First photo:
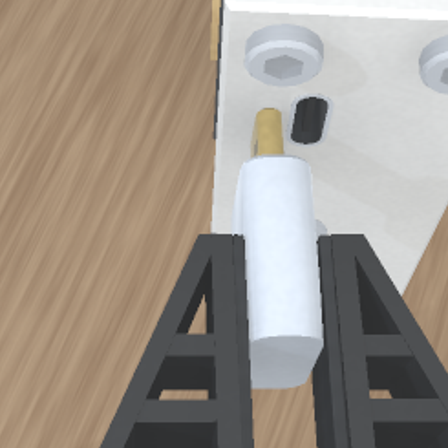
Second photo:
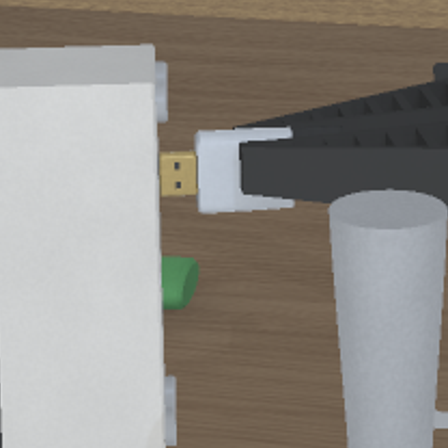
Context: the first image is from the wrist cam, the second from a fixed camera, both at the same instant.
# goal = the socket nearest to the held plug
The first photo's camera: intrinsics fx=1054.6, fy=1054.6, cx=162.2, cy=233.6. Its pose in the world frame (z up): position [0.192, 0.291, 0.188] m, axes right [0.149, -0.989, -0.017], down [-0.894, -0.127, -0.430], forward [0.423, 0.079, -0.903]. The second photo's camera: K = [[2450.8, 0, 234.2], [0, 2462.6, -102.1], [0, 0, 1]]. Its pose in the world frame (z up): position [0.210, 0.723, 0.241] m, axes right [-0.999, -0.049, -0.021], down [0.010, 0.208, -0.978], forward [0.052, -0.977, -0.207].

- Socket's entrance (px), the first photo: [309, 121]
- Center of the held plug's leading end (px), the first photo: [265, 128]
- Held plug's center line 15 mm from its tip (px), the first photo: [273, 265]
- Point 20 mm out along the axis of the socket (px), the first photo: [306, 309]
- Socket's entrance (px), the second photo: [157, 160]
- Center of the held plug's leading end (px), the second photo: [159, 174]
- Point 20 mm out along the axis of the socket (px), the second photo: [264, 157]
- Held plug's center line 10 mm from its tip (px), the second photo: [212, 171]
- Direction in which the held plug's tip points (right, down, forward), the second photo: [-0.99, 0.05, -0.10]
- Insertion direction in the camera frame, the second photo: [-1.00, 0.03, -0.03]
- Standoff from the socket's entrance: 0 mm
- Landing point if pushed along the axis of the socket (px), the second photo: [157, 174]
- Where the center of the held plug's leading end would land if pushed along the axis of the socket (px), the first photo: [265, 126]
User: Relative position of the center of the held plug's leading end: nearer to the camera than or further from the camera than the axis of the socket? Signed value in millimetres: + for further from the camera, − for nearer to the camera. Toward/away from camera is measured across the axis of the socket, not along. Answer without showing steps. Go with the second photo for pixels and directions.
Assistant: -4
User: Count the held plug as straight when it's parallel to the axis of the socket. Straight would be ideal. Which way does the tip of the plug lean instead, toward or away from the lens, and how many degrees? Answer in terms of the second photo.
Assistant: Toward the lens, 4.2°
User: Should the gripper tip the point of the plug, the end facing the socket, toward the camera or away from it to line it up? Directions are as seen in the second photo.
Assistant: Away from it
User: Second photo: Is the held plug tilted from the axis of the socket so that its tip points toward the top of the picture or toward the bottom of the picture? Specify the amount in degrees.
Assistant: Down, 1.6°
